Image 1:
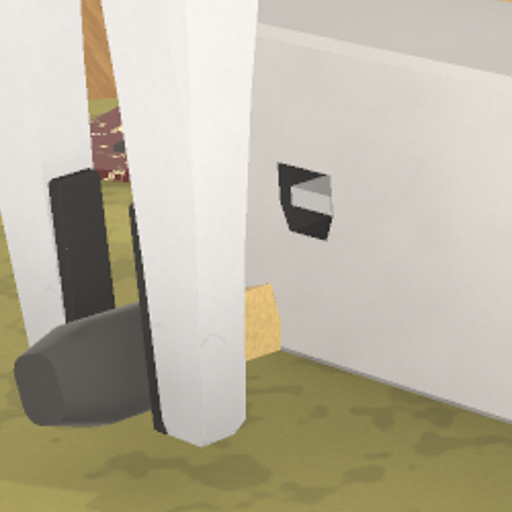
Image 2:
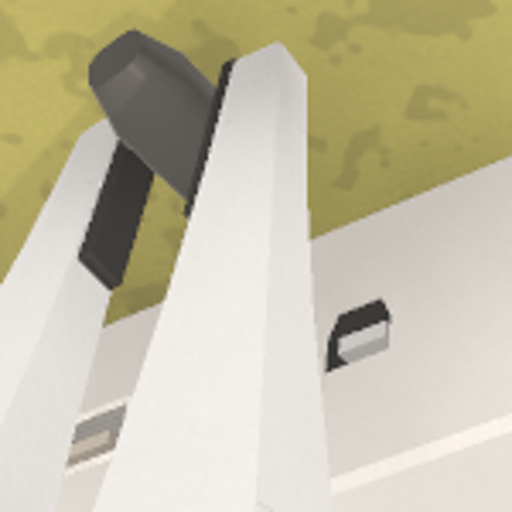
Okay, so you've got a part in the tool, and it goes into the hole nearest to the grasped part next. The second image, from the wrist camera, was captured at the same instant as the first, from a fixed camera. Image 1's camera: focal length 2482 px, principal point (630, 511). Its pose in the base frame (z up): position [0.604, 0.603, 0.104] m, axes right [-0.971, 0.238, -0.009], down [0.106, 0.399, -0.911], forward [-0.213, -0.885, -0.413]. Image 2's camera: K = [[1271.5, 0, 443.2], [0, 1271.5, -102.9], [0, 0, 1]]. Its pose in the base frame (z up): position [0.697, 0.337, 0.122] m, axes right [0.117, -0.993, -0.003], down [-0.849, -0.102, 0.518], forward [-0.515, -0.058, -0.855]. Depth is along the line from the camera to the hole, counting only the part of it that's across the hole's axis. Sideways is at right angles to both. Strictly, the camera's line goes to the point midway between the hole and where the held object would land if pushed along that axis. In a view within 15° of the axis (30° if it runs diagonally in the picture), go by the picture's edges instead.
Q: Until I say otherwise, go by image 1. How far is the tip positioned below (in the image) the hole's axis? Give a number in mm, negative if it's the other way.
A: +10.4

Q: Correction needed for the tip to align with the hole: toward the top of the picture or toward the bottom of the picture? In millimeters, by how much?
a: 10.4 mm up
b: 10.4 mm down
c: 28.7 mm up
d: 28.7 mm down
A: a

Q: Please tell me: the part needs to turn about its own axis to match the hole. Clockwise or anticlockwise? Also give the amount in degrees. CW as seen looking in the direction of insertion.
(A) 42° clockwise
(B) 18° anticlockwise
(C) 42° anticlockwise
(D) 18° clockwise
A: D

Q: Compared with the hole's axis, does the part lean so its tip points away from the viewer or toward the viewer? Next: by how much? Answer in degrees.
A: 3° away
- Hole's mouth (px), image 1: (305, 202)
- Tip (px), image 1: (256, 319)
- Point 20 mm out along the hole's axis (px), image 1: (169, 246)
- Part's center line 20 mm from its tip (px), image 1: (117, 364)
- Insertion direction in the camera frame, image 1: [0.64, -0.32, 0.70]
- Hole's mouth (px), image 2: (358, 333)
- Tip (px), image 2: (279, 220)
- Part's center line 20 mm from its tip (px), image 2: (174, 117)
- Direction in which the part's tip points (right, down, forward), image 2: [0.53, 0.70, 0.48]
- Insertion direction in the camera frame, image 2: [0.50, 0.74, 0.45]
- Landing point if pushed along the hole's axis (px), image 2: (333, 282)
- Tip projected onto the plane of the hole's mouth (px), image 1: (337, 289)
